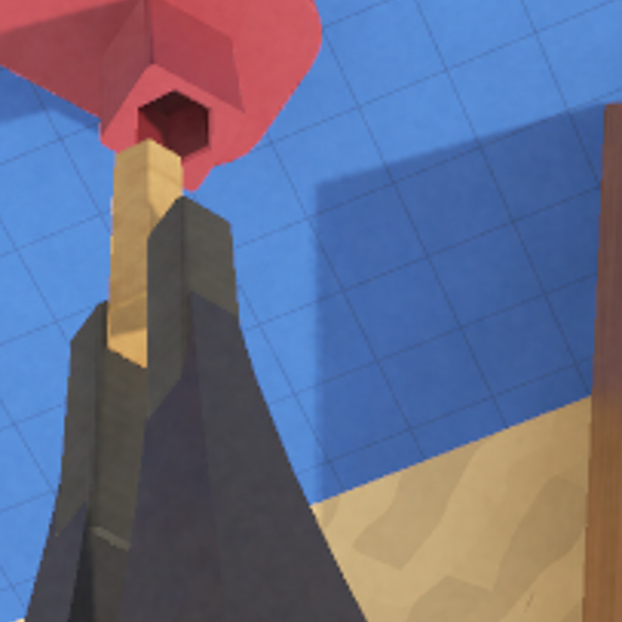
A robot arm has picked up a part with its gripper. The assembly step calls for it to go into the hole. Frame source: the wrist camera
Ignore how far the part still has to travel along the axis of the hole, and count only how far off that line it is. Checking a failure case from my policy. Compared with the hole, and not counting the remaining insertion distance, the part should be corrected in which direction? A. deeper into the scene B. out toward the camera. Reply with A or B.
A
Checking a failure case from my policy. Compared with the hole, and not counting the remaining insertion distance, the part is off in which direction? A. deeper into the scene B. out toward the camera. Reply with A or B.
B
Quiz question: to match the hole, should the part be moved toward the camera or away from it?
Away from it
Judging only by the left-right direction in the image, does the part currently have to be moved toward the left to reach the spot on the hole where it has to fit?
No
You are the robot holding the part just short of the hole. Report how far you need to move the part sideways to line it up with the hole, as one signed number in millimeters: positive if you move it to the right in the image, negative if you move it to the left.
+4 mm
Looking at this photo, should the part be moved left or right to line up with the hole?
It should be moved right.
